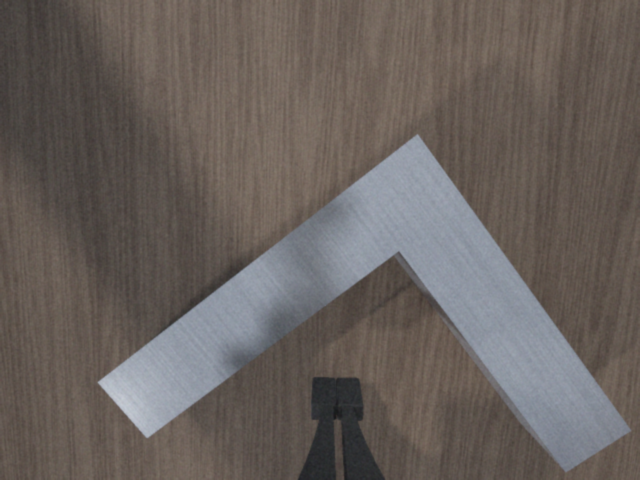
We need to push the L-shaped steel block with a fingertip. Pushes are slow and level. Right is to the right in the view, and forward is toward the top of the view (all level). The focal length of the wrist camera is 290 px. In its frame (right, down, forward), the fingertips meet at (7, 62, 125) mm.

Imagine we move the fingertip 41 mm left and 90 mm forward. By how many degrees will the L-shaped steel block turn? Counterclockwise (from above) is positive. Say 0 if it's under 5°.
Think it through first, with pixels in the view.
The push goes from (335, 384) to (234, 171).
In the view, it goes mostly up.
The center of mass is at (370, 304).
The push's line passes left of the center of mass.
Pushing up, left of the center of mass, turns it clockwise.
Answer: -36

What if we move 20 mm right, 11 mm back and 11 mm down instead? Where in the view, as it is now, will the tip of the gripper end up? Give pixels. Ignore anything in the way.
(377, 392)

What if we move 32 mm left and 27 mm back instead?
(262, 440)

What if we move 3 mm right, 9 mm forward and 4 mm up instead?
(343, 369)
